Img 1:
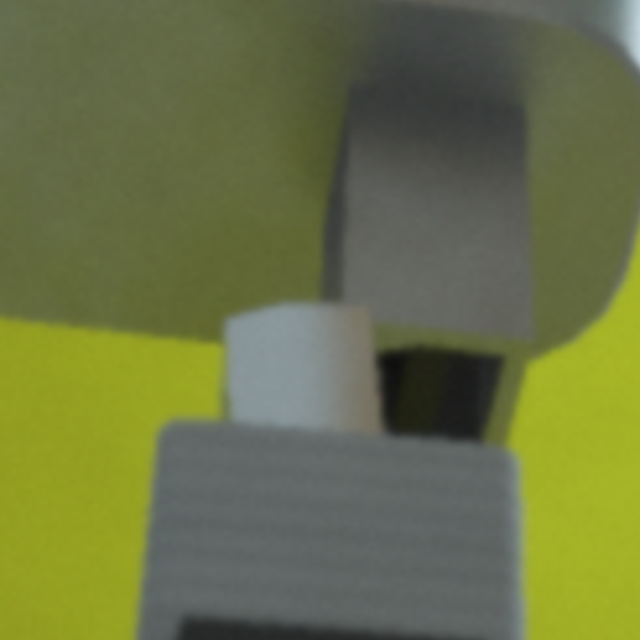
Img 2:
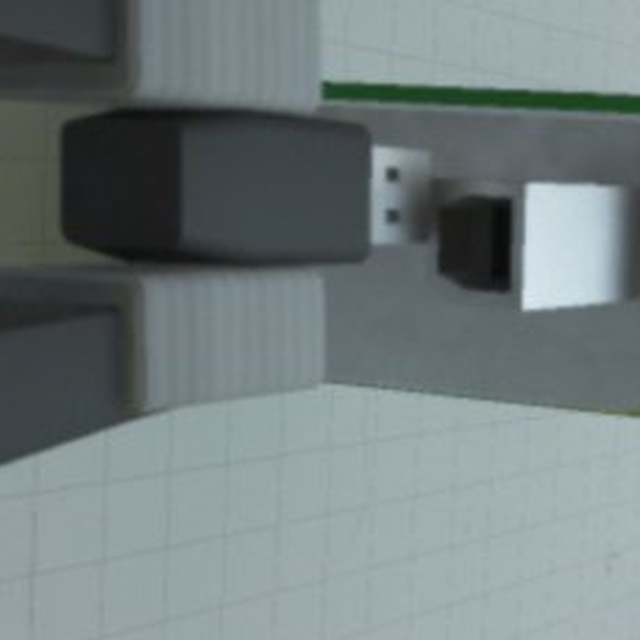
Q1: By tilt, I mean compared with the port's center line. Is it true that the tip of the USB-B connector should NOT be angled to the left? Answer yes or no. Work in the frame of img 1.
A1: yes
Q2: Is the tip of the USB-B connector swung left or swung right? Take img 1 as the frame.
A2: It's swung left.
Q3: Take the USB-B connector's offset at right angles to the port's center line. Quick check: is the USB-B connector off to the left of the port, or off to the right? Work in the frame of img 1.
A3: It's off to the left.
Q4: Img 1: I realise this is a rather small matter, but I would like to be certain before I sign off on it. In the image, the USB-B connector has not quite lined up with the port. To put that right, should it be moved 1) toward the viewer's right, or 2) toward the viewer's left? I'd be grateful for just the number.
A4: 1
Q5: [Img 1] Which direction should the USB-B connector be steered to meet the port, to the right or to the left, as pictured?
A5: It should be steered to the right.
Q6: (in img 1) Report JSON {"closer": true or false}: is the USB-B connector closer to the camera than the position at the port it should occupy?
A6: {"closer": true}
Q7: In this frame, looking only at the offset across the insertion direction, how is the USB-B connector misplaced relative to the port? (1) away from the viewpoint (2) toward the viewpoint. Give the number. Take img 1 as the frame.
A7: 2
